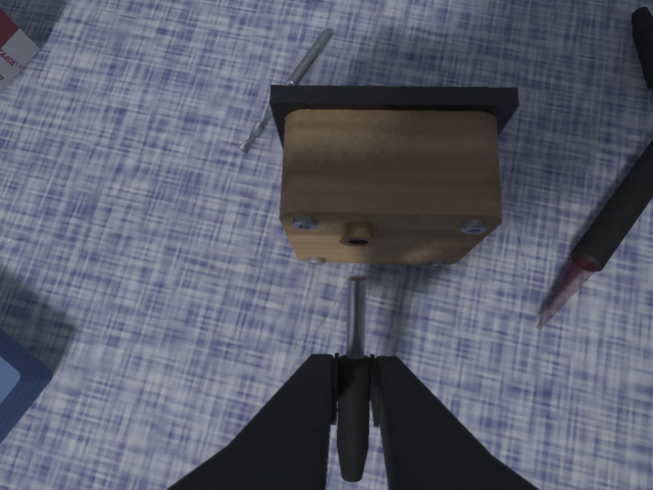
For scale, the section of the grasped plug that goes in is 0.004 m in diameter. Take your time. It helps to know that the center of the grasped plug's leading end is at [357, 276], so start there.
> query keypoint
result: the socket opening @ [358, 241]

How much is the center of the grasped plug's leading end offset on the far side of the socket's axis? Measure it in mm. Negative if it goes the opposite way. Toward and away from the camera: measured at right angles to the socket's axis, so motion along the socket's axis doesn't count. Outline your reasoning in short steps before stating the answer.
Tip at [357, 276], socket at [358, 241]
Gap along the axis ≈ 7.5 mm
Pushed straight in, it lands at [357, 242]
Its miss has a component of 0.9 px away from the camera
Scale that way ≈ 1.14 px/mm
Offset = 0.9 / 1.14 = 0.8 mm
Answer: 0.8
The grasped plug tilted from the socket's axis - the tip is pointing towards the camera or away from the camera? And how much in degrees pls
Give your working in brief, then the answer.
If it were straight, the grasped plug would be seen about 80° from end-on
It's seen about 99° from end-on
Its back end leans 99 - 80 = 19° away from the camera, so its tip points towards the camera
Answer: towards, 19°
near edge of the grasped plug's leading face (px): [357, 277]
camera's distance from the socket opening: 10.1 cm
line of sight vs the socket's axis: 76°
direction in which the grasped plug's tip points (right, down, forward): [0.02, -1.00, -0.08]
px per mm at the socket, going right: 4.6
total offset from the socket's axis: 0.8 mm
